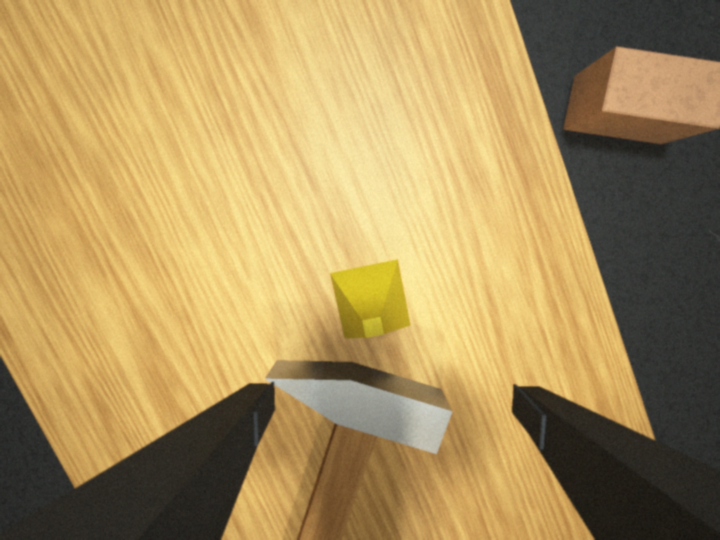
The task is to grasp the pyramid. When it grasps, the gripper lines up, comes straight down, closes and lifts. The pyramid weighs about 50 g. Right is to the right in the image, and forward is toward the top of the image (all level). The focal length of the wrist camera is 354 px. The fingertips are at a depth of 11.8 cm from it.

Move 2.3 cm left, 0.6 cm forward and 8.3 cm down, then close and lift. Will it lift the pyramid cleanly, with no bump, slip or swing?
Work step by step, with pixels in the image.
Open fingertips: (270, 314) and (409, 316)
Their height above the table: 3.7 cm
Way in: clear.
The fingers overlap it by 2.7 cm from their tips.
Width at the pads: 2.6 cm
Once gripped, the pads press on it about 15° from head-on.
Weight: about 50 g
Center of mass: (371, 306), 0.2 cm horizontally from the middle of where it's gripped
The pads can hold that.
Answer: Yes.
